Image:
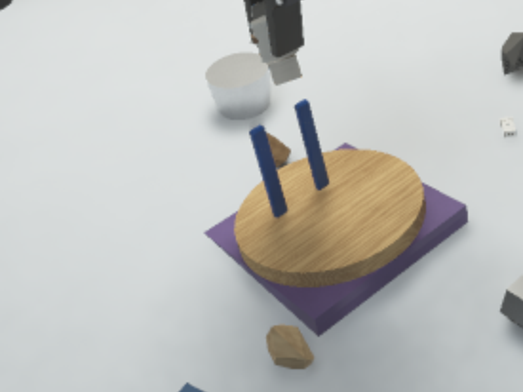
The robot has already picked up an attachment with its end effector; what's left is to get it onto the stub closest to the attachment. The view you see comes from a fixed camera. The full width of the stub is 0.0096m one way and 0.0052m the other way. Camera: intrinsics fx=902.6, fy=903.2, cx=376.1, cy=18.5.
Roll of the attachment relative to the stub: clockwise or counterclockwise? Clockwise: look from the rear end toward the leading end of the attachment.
clockwise
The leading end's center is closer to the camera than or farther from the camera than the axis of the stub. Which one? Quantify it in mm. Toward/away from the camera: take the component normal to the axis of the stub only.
Unclear from this view: probably between 3.0 mm closer and 8.0 mm farther. A closer look or another angle would help.
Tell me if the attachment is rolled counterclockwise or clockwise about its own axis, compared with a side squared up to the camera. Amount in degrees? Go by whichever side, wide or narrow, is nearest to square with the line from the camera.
Unclear from this view: somewhere between 19° clockwise and 13° counterclockwise. I'd look again from closer, or from another side.
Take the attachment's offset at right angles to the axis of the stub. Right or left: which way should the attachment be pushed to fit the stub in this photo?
It should be pushed to the right.
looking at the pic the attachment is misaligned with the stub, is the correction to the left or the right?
to the right
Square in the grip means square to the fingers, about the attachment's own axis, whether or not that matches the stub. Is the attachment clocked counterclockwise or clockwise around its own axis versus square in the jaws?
clockwise
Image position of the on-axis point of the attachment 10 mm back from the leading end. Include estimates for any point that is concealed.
(282, 62)
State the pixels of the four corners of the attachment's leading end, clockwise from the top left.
(271, 77), (298, 68), (302, 77), (275, 86)
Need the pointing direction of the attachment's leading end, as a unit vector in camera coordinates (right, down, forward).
[0.22, 0.88, 0.43]
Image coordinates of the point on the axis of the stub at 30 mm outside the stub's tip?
(289, 58)
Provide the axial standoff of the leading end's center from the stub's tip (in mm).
18.8
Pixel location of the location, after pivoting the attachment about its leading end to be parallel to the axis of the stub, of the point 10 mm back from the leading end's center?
(283, 62)
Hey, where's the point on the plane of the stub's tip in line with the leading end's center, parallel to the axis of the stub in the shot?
(294, 104)
